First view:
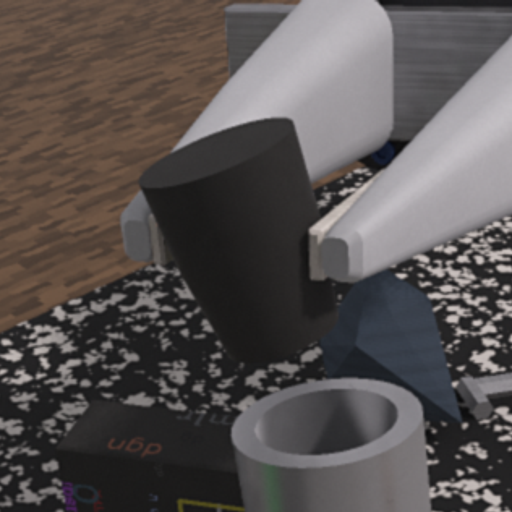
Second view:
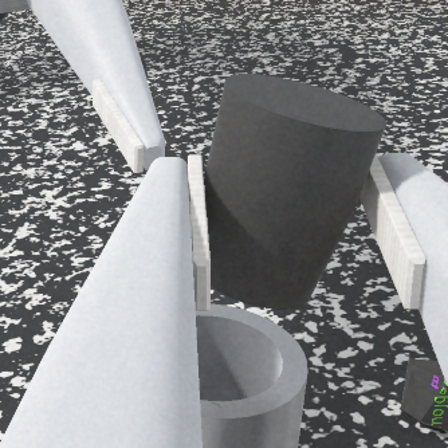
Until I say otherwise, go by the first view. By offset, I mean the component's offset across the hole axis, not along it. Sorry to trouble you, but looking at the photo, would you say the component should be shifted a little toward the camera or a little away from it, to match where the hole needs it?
toward
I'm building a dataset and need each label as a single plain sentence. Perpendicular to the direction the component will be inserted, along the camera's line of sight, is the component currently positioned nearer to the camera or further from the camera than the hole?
It is positioned further from the camera.
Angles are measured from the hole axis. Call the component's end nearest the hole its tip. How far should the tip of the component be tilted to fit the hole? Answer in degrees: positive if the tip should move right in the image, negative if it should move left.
-11°
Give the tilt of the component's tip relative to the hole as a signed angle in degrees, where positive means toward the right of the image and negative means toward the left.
+11°
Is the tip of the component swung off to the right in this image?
Yes.
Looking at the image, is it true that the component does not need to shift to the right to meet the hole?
No
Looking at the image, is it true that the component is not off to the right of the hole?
Yes
